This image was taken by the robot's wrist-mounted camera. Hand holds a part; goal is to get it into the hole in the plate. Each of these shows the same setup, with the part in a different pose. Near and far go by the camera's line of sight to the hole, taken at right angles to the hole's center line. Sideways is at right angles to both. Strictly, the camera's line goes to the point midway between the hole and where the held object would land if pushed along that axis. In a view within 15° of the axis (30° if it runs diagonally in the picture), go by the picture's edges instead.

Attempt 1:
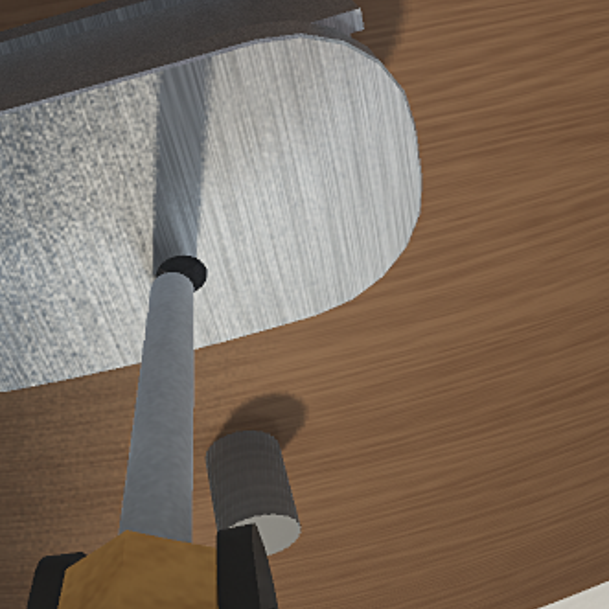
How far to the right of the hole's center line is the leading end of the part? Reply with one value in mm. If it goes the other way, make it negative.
-1.6
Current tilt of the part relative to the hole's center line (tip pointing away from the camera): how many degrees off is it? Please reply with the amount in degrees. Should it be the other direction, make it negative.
14.5
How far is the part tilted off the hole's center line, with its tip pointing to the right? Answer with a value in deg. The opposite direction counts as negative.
5.0
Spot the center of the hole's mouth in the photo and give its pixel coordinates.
[181, 275]

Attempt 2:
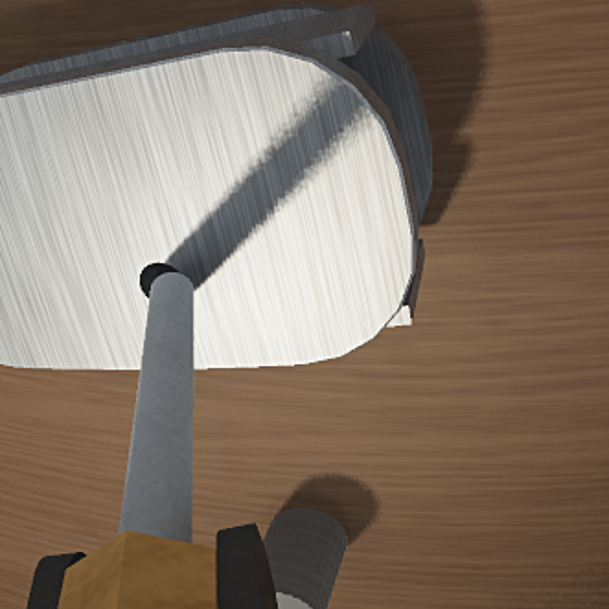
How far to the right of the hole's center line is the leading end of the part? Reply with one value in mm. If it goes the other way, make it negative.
1.6
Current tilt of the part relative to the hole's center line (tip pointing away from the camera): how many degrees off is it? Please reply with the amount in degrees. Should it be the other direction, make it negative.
16.1
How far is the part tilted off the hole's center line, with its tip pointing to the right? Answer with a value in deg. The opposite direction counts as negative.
-13.6
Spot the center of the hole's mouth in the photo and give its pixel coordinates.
[162, 285]

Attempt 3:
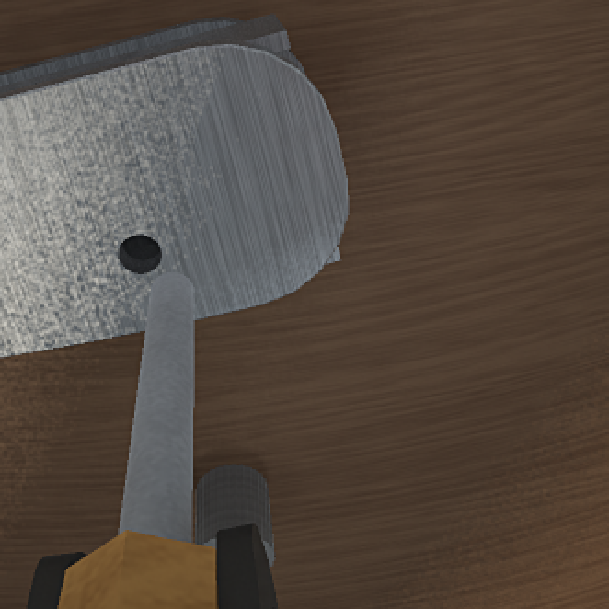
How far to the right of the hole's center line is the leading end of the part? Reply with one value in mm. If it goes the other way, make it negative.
5.4
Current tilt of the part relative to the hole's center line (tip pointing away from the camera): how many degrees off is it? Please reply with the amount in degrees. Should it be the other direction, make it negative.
2.2
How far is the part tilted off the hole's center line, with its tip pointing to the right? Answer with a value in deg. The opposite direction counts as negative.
-0.1
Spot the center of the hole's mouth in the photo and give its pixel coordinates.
[140, 254]
